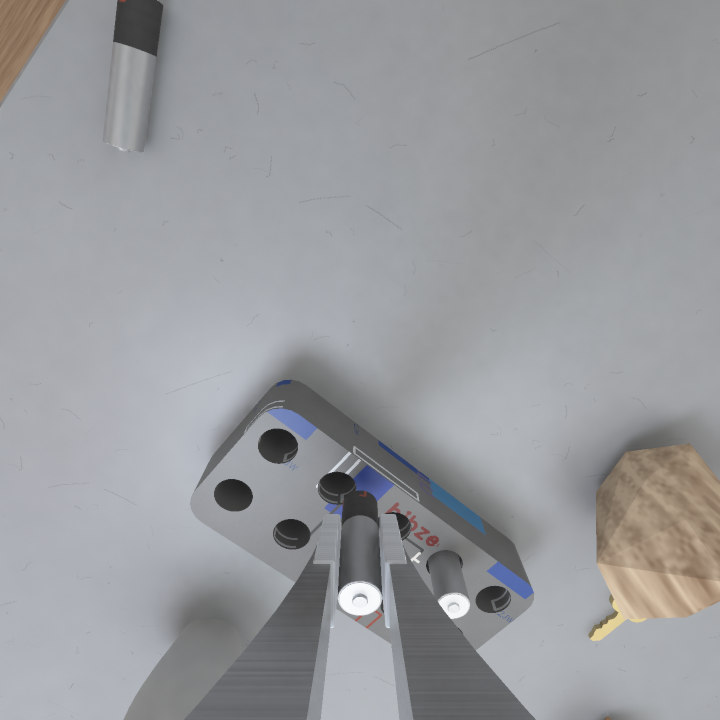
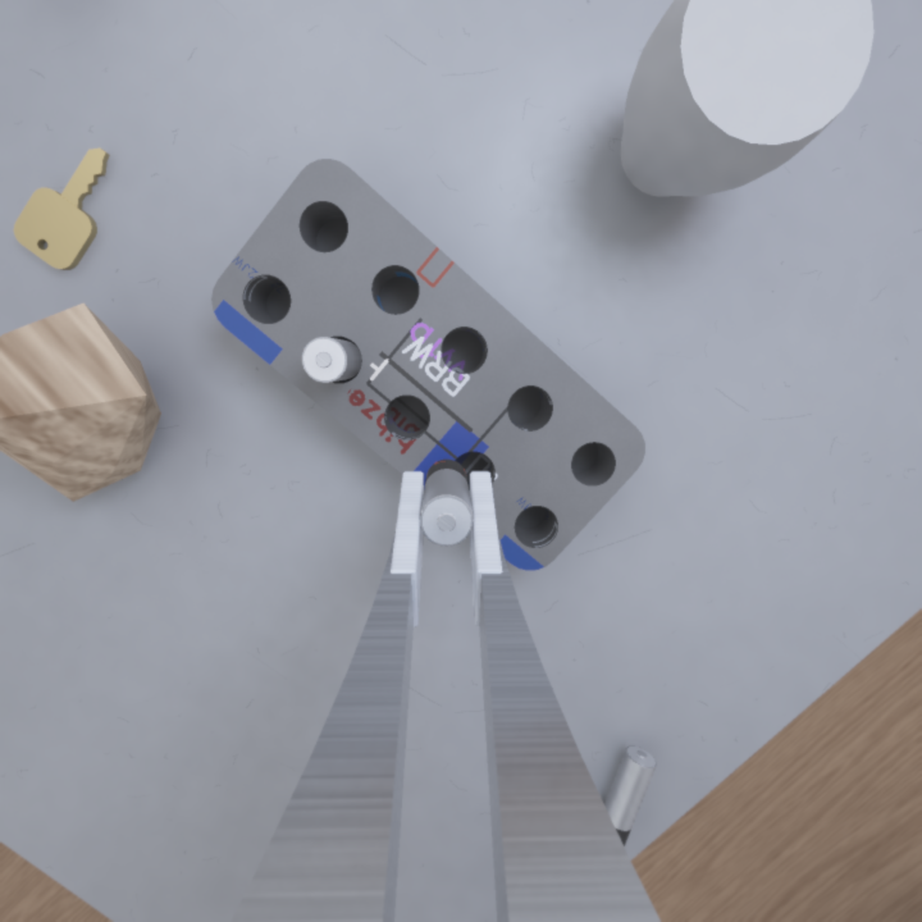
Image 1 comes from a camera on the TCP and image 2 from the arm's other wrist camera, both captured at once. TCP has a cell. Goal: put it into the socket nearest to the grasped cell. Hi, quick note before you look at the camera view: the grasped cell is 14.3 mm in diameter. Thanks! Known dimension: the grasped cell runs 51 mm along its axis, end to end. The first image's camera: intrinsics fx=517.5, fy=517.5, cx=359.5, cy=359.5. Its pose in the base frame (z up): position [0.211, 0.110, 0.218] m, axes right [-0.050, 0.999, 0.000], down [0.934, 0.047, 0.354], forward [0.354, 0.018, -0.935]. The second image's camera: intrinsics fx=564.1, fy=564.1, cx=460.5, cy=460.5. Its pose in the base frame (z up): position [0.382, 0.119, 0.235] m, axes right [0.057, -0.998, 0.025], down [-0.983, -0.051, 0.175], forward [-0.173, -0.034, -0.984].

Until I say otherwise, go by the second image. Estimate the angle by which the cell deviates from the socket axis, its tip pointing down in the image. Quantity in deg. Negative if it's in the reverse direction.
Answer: -1
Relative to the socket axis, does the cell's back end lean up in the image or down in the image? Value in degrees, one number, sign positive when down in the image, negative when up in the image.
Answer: 1
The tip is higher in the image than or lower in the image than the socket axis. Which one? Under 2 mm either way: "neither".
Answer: neither
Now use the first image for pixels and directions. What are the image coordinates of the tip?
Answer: (360, 504)
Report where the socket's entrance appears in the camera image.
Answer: (337, 488)
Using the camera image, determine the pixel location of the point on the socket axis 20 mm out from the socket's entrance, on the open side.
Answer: (335, 518)
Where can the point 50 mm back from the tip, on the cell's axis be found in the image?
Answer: (359, 599)
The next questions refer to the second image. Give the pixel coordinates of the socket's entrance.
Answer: (473, 473)
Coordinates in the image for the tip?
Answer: (446, 478)
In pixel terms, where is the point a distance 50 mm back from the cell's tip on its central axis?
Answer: (446, 521)
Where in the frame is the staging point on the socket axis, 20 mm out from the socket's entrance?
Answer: (475, 485)
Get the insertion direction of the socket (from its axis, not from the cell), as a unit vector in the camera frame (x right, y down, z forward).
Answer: [-0.02, -0.17, 0.98]
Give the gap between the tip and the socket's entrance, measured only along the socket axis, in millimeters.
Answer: 10.9 mm
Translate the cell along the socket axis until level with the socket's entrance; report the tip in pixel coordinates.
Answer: (446, 472)
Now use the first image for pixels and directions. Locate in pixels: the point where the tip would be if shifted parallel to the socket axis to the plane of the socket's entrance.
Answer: (360, 489)
